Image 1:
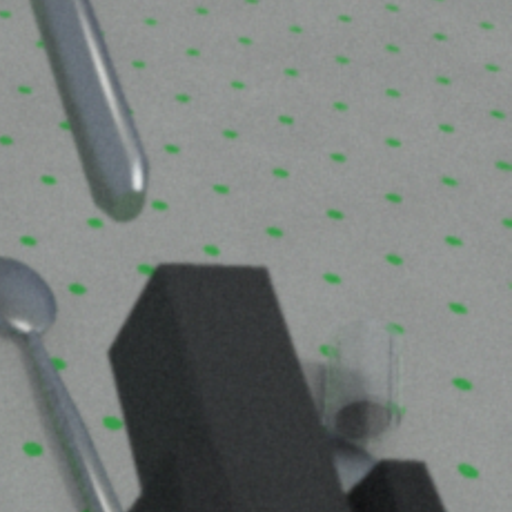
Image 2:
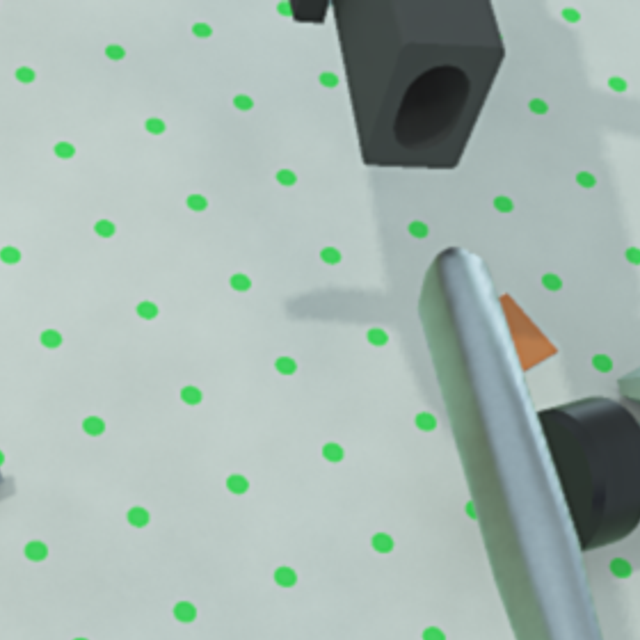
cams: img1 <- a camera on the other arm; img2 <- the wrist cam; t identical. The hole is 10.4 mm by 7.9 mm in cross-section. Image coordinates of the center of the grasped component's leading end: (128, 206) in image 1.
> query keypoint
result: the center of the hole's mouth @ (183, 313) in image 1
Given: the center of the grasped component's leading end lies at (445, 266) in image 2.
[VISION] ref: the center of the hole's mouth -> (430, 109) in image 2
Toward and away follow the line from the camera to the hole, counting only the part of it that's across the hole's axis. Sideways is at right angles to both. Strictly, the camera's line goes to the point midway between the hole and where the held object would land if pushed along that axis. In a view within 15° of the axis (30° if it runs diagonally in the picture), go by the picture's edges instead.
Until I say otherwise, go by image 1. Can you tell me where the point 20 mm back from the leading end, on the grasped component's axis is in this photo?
(92, 98)
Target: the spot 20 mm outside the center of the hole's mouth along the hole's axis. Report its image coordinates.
(147, 187)
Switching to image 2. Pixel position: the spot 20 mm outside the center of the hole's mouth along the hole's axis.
(457, 221)
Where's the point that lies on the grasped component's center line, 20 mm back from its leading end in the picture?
(484, 392)
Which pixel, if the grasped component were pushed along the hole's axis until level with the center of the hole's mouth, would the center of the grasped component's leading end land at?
(417, 145)
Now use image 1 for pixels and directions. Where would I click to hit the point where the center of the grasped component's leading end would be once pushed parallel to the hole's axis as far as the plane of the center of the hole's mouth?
(165, 340)
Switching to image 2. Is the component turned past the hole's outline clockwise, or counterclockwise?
clockwise
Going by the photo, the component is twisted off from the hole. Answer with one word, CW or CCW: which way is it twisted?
CW
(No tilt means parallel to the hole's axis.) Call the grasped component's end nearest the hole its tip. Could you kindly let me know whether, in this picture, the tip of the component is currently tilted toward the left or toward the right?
The tip is tilted toward the left.
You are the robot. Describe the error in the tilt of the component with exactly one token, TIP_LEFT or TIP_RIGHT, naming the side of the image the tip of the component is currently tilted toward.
TIP_LEFT
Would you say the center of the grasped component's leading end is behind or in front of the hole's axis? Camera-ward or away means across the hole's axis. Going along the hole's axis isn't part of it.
behind
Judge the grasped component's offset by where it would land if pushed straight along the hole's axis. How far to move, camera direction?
3.9 mm toward the camera.
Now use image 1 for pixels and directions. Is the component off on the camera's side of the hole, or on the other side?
the other side
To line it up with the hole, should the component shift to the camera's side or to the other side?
the camera's side
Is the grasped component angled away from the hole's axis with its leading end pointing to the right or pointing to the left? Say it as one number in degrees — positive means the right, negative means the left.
2
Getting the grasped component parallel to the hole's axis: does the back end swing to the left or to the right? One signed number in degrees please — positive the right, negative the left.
2
